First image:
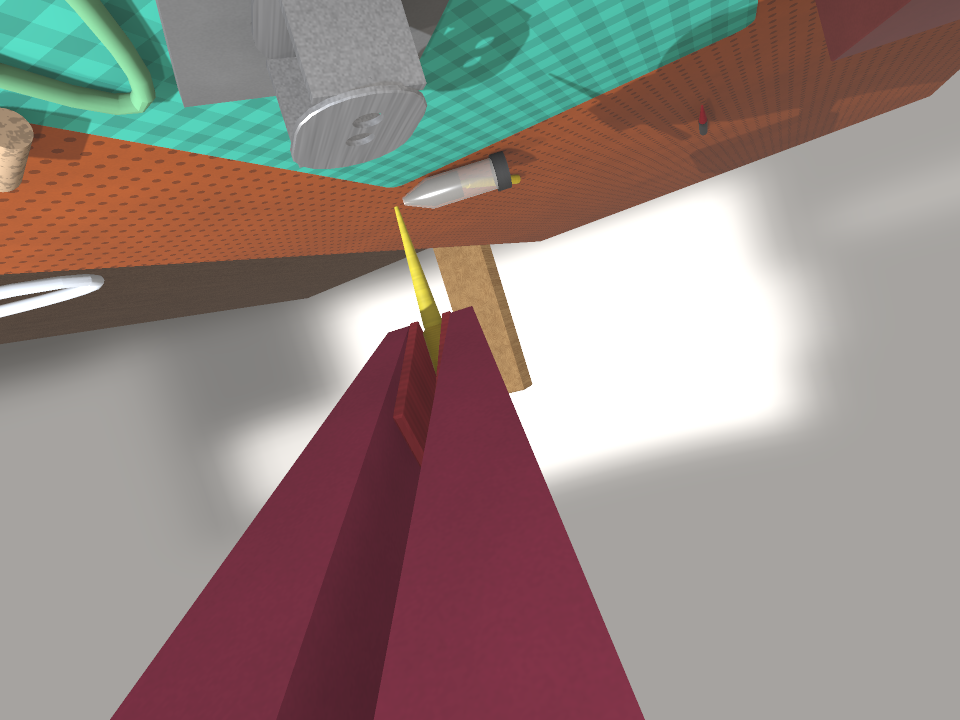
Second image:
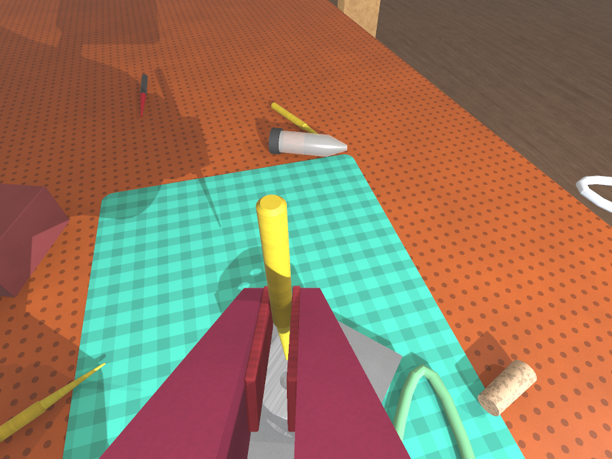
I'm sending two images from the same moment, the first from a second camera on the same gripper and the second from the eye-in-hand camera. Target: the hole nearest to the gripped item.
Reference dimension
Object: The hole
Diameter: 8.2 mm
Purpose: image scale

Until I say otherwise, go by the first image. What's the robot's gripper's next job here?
It's lined up and straight, so slide it straight in.
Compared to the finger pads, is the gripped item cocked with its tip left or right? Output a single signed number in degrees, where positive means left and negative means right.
0
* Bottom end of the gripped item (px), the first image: (396, 207)
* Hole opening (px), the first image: (368, 120)
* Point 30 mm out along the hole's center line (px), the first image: (404, 236)
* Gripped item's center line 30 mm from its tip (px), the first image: (431, 320)
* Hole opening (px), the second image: (289, 380)
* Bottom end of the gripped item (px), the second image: (287, 358)
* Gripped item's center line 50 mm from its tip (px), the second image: (279, 289)
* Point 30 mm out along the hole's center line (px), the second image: (286, 351)
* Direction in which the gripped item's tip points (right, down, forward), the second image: [0.00, 0.66, 0.75]
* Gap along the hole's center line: 22.3 mm
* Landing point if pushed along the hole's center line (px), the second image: (289, 379)
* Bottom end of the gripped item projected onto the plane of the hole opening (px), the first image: (369, 121)
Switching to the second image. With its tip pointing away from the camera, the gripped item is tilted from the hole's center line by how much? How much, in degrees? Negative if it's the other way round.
0
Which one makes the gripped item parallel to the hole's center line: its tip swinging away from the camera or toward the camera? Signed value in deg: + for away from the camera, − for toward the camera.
0
